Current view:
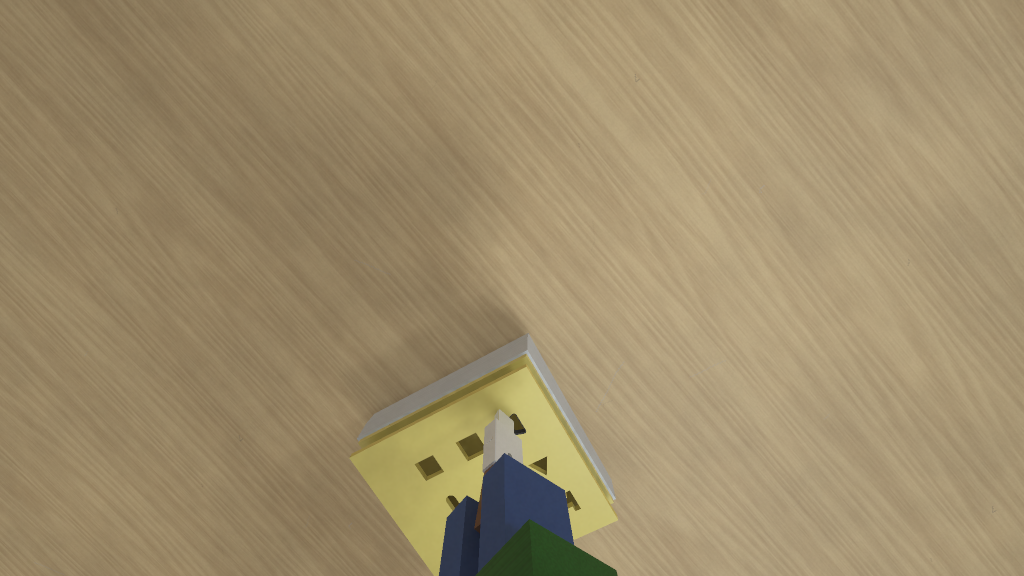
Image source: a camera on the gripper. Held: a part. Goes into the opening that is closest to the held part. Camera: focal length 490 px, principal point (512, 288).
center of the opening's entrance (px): (515, 425)
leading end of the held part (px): (503, 417)
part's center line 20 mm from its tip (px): (503, 448)
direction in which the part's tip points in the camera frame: [-0.02, -0.32, 0.95]
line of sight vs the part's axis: 34 degrees
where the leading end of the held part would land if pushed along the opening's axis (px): (503, 417)

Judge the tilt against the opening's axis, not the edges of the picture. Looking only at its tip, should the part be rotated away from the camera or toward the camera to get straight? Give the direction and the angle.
Away from the camera, 4°

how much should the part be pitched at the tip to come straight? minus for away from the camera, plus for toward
-4°

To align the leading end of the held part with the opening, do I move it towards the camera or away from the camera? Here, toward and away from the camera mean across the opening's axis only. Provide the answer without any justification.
away

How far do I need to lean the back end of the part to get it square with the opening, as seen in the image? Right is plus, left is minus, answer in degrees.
-3°

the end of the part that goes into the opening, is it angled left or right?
left

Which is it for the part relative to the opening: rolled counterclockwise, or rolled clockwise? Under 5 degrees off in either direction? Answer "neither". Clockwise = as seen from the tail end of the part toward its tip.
counterclockwise

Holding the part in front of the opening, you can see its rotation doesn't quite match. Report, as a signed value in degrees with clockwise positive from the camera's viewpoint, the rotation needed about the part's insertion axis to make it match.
+15 degrees
